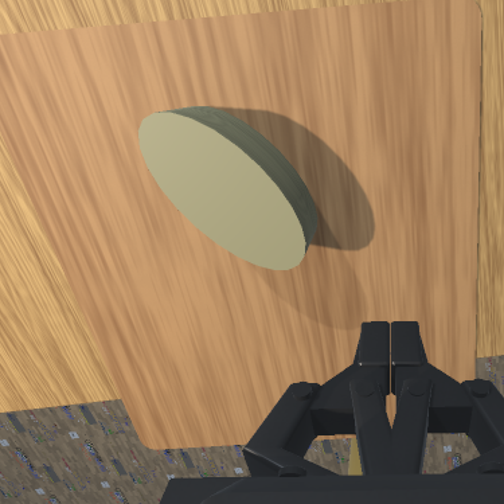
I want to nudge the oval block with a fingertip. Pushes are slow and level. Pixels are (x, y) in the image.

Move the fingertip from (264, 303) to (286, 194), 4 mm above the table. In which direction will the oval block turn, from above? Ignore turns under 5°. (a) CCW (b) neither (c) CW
a
